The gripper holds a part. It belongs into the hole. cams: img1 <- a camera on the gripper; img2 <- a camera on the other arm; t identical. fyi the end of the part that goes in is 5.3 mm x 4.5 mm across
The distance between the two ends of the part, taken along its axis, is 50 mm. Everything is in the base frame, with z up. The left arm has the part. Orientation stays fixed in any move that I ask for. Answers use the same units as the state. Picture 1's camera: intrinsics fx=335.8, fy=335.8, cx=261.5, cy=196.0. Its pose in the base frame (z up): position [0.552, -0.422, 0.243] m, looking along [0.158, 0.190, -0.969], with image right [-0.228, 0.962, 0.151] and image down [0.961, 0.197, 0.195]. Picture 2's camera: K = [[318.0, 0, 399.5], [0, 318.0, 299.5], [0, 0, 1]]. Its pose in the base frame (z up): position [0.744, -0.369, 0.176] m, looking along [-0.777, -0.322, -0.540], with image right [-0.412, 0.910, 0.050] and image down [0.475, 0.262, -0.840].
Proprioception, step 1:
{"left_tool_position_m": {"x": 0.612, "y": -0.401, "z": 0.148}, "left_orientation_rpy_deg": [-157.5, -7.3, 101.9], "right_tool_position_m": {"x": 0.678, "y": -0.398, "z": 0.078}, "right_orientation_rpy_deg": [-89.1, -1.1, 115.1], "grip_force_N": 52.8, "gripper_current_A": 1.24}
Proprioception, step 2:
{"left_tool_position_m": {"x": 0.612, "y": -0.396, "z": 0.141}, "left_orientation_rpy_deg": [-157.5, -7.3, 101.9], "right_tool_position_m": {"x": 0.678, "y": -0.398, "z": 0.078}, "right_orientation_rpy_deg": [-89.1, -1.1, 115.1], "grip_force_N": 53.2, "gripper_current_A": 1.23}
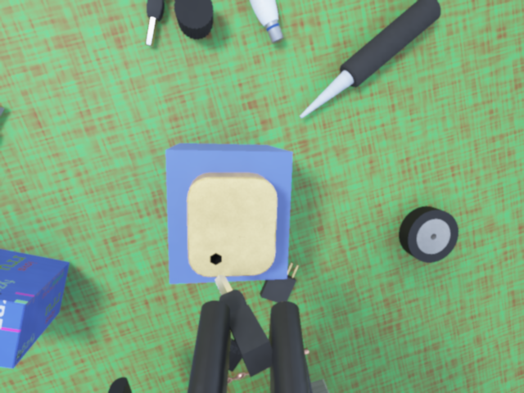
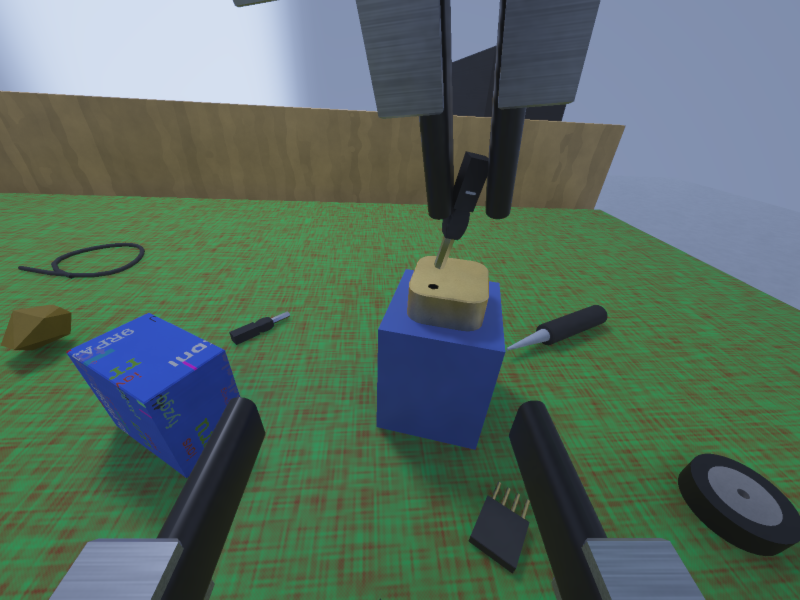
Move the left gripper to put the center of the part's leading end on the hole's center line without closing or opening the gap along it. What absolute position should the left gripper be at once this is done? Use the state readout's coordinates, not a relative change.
{"x": 0.608, "y": -0.398, "z": 0.141}
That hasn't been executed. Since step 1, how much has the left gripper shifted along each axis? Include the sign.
{"x": 0.000, "y": 0.005, "z": -0.007}
